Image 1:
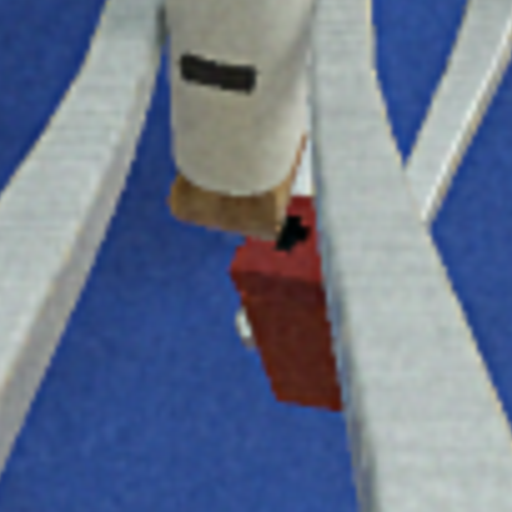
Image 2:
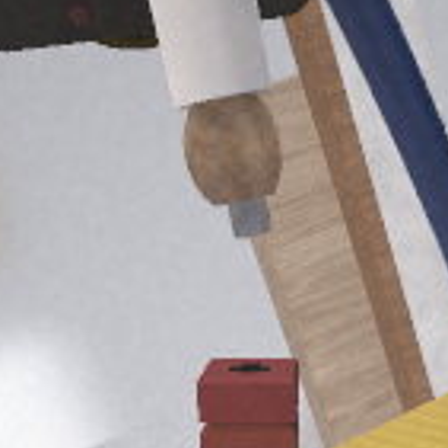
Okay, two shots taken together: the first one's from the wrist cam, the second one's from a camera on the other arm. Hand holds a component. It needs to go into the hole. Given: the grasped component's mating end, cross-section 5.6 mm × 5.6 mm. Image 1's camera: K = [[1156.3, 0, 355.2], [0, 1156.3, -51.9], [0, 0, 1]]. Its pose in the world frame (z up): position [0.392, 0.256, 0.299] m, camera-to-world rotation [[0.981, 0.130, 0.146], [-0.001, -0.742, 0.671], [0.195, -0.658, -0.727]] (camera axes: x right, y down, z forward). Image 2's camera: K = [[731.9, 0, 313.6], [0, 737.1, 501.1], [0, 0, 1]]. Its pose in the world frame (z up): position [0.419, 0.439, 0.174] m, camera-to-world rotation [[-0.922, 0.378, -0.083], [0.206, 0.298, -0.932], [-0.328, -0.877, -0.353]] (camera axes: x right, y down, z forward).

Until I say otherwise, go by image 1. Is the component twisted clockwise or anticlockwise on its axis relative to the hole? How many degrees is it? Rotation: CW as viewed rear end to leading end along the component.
Hard to tell from this view: somewhere between 21 deg clockwise and 14 deg anticlockwise. A closer look or another angle would help.

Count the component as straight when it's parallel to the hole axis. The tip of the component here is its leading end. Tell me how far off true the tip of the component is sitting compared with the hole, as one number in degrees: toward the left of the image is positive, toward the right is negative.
11°

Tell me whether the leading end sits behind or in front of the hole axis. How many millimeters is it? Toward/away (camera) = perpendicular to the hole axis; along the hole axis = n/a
9 mm in front

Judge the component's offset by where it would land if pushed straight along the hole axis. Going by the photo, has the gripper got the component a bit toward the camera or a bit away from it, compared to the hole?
A bit toward the camera, 9 mm.

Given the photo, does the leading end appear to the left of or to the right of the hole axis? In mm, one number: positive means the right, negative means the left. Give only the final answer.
-6

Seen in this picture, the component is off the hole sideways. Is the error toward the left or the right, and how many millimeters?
Toward the left, 6 mm
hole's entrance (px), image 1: (288, 233)
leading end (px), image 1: (240, 226)
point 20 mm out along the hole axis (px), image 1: (262, 143)
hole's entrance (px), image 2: (250, 368)
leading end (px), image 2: (253, 234)
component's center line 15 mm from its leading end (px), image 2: (229, 121)
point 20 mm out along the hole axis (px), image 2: (244, 218)
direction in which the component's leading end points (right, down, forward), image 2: [0.19, 0.88, 0.44]
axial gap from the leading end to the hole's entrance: 17 mm
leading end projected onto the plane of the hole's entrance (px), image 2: (257, 353)
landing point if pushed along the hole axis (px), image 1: (265, 301)
